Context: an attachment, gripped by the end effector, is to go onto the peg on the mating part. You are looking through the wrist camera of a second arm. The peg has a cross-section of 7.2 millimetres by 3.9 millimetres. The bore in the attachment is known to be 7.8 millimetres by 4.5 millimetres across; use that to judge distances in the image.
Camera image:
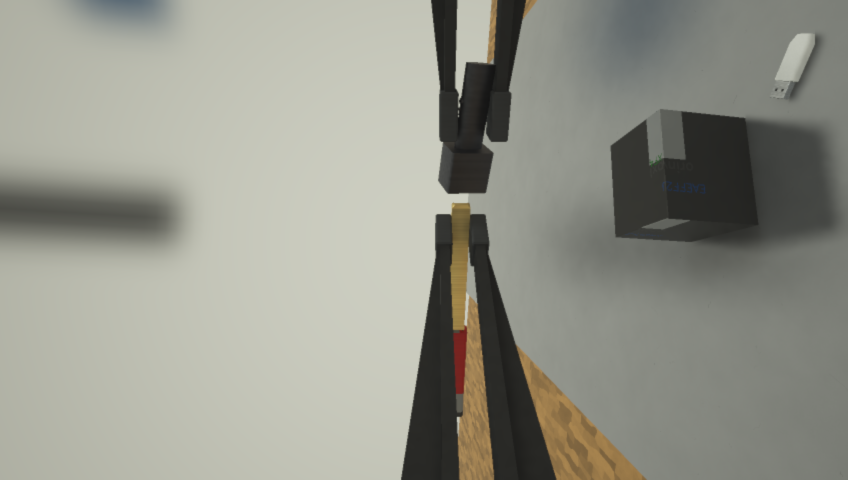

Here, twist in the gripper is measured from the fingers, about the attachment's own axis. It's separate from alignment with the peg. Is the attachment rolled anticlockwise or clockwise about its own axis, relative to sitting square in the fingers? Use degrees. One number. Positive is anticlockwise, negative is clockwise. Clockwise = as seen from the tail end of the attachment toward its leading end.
16

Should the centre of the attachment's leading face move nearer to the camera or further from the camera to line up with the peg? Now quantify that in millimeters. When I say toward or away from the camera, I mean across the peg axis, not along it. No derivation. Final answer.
4 mm nearer

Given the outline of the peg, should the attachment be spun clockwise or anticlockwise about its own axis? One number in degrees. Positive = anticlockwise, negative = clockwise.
-16

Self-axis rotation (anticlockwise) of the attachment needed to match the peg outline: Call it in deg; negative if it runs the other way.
-16
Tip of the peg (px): (461, 203)
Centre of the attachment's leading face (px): (461, 187)
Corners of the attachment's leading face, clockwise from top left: (437, 180), (474, 180), (486, 193), (447, 194)
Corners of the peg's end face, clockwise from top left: (452, 202), (469, 202), (470, 205), (452, 205)
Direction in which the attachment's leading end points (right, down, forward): [-0.11, 0.85, 0.51]
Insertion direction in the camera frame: [0.00, 0.86, 0.50]
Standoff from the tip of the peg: 5 mm
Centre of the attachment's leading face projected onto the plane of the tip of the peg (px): (461, 199)
